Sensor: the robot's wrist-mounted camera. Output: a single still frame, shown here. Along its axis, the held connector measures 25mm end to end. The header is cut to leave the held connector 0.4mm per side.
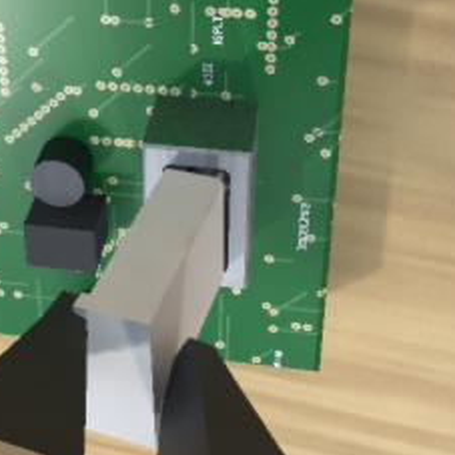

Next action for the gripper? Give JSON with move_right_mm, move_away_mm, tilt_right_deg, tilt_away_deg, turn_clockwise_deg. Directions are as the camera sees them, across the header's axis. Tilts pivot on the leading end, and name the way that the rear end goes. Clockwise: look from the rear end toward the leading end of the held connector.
{"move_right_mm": 0.0, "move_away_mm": 0.2, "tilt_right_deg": 11, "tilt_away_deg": -1, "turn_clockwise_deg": 1}
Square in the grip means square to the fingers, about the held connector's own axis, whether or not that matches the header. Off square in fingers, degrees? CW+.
-29°
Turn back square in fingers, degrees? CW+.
+29°
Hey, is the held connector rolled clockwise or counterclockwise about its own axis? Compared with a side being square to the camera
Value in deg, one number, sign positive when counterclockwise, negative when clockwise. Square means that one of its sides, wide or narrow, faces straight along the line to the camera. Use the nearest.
22
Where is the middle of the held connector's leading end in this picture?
[194, 223]
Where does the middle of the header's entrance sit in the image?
[195, 220]
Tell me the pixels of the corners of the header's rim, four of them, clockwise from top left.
[161, 163], [230, 169], [227, 274], [163, 267]
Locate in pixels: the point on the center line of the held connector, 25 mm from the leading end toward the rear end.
[116, 376]
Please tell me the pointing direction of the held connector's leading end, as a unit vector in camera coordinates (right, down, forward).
[0.34, -0.43, 0.84]
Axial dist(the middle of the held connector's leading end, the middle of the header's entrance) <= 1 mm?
yes
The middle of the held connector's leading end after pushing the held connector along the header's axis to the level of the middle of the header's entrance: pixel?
[195, 219]
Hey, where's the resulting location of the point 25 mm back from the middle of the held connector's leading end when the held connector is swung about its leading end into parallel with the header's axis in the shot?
[161, 386]
